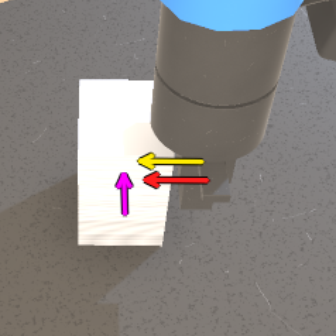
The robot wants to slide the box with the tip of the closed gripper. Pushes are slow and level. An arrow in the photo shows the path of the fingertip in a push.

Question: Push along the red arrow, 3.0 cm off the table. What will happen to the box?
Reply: It slides along with almost no turn.
